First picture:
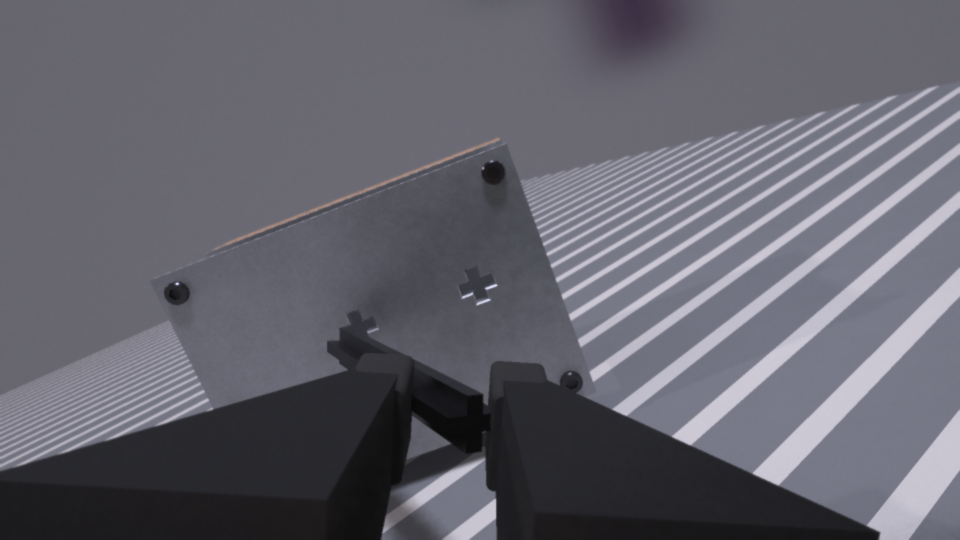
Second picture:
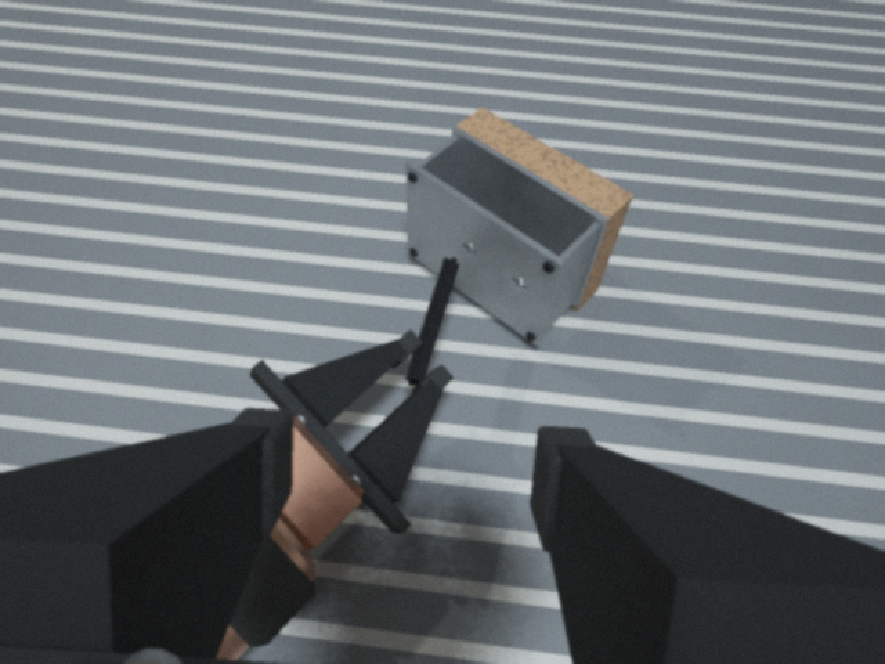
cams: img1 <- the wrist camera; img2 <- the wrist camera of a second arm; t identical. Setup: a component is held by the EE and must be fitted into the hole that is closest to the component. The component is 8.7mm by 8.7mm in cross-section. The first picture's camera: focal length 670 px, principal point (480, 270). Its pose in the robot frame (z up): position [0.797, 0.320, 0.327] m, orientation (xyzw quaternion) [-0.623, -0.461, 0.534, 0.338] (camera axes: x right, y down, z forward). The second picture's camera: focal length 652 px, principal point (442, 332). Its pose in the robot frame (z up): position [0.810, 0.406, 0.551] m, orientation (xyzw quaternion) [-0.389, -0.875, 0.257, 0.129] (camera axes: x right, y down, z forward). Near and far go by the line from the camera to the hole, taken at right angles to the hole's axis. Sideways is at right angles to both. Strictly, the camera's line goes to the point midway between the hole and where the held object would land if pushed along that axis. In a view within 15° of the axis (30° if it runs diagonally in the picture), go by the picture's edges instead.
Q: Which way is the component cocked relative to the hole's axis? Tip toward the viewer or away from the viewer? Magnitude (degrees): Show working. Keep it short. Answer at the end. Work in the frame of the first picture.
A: Tip at (344, 345)
50 mm back along its center line: (418, 390)
If it were straight, that would be at (288, 440)
The difference has a component of 91.2 px toward the viewer
At about 5.35 px/mm, that's 91.2 / 5.35 = 17.0 mm
Its tail end leans asin(17.0 / 50) = 20° that way, so its tip points away from the viewer
Answer: Away, 20°

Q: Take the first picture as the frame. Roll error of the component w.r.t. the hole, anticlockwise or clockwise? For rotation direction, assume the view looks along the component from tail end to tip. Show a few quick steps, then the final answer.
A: Across its tip, its midline runs from (344, 363) to (344, 327)
Matched to the hole, that would run from (351, 361) to (337, 329)
So it's rolled about 24° clockwise
Answer: Clockwise

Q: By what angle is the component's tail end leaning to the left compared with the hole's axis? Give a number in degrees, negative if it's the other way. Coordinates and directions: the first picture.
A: -18

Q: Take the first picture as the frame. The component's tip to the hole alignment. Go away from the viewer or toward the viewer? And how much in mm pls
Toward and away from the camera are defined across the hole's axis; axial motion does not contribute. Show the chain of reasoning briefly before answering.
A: The first picture: tip at (344, 345), hole at (358, 328)
The second picture: tip at (451, 261), hole at (469, 249)
Let g be the gap along the axis, d the offset away from the first picture's camera, and s the offset to the right in the first picture
s ≈ -1.0 mm
In the first picture it looks 5.1 mm out along the axis: 0.34 g + 0.94 d + 0.01 s = 5.1
In the second picture it looks 10.8 mm out along the axis: 0.85 g + 0.48 d + 0.22 s = 10.8
Solving: g = 12.4 mm, d = 0.9 mm
Answer: Toward, 0.9 mm

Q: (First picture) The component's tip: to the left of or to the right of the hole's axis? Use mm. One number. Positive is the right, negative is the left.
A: -1.0

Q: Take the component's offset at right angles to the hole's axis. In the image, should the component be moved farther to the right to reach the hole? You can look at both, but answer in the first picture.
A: Yes
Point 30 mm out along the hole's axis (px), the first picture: (335, 370)
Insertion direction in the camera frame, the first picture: [-0.01, -0.21, 0.98]
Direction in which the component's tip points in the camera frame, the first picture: [-0.44, -0.06, 0.89]
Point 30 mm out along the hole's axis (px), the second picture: (430, 283)
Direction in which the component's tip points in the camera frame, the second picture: [0.25, -0.82, 0.51]
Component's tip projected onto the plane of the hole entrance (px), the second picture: (467, 248)
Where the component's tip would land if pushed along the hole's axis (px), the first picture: (353, 330)

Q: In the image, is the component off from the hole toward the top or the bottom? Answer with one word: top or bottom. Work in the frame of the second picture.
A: top

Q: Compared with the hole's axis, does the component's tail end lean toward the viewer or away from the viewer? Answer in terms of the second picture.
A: Toward
